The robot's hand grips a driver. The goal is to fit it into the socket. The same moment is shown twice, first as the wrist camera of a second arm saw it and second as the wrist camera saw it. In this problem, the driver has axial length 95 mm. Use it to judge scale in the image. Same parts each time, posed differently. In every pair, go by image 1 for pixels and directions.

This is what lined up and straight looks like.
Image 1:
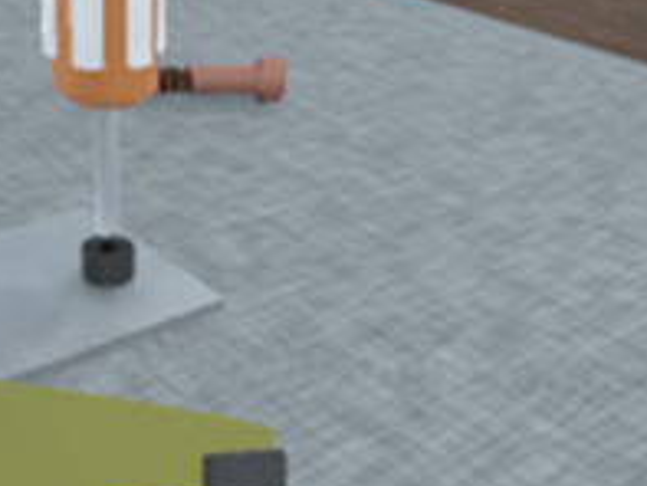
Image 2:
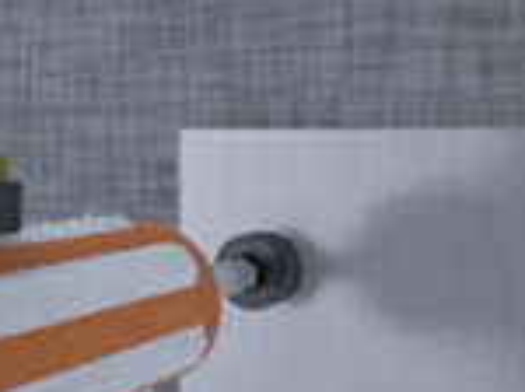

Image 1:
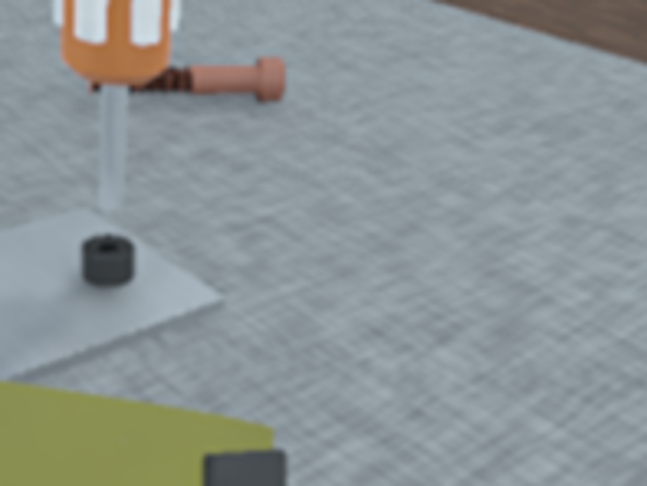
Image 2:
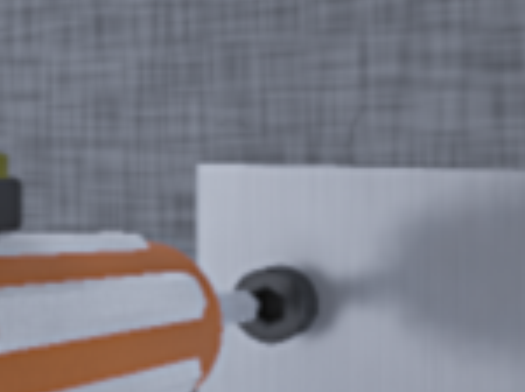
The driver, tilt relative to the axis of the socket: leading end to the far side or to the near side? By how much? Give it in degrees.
Far side, 3 degrees

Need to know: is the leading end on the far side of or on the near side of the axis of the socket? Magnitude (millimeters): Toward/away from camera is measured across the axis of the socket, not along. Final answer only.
Near side, 1.1 mm

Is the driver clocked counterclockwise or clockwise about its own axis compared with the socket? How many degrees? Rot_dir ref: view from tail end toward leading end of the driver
Clockwise, 10 degrees

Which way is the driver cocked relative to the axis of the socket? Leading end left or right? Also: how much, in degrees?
Left, 2 degrees

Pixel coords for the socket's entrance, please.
[107, 245]

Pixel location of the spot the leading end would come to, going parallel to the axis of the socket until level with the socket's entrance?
[111, 247]

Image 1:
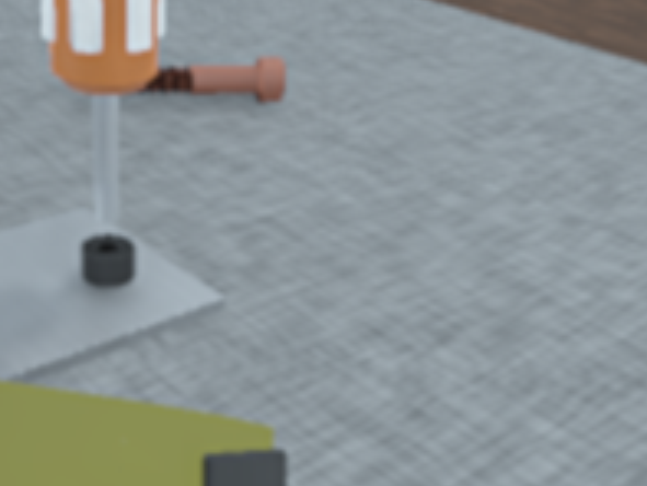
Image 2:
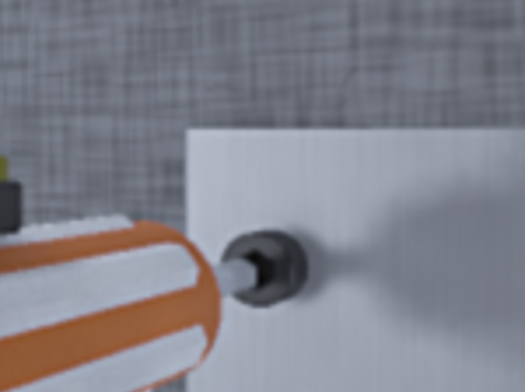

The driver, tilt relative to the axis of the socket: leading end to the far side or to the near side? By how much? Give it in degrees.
0 degrees

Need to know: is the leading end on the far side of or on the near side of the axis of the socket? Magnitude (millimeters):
Near side, 0.1 mm

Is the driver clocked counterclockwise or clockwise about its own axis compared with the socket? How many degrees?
0 degrees

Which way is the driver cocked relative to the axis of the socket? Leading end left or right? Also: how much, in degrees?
0 degrees

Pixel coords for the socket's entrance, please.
[107, 245]

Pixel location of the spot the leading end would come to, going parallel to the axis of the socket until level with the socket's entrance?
[107, 245]

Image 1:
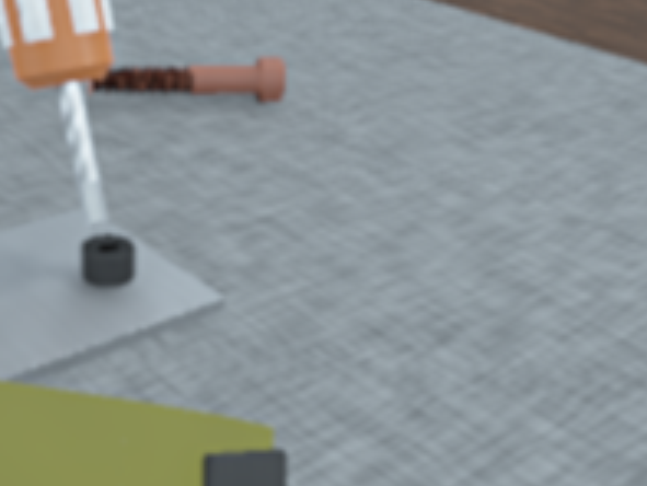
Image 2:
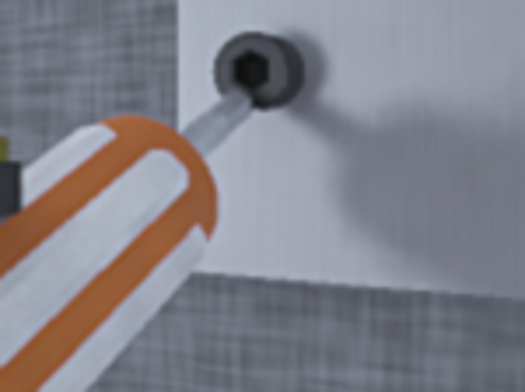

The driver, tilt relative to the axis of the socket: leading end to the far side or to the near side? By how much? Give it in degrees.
Near side, 18 degrees

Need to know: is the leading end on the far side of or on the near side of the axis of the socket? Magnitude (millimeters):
Far side, 5.3 mm

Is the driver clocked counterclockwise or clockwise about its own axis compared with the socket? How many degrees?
0 degrees

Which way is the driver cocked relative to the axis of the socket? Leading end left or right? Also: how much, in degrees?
Right, 11 degrees

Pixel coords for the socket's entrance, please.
[107, 245]

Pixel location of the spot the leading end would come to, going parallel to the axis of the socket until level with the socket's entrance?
[97, 235]

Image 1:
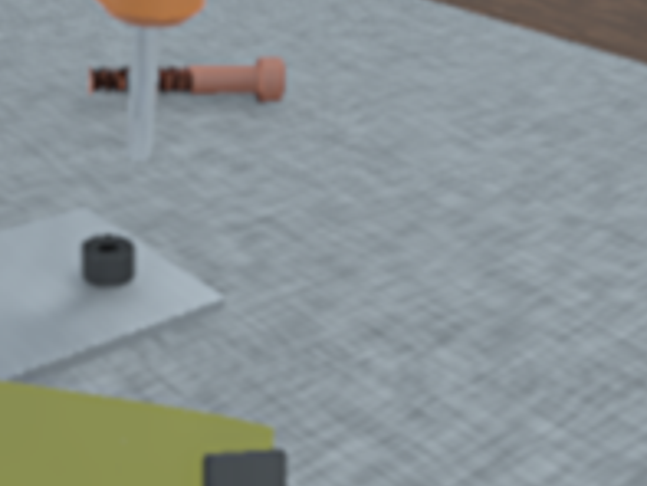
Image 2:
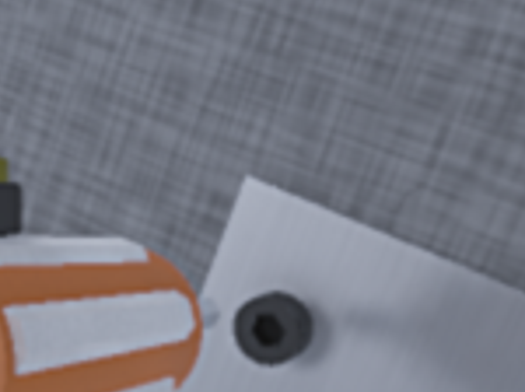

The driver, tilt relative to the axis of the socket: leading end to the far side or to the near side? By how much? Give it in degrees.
Far side, 6 degrees

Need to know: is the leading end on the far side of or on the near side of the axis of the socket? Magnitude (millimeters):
Near side, 1.7 mm

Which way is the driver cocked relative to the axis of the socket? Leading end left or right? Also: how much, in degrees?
Left, 3 degrees

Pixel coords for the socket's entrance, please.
[107, 245]

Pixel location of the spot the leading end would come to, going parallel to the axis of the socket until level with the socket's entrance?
[138, 248]
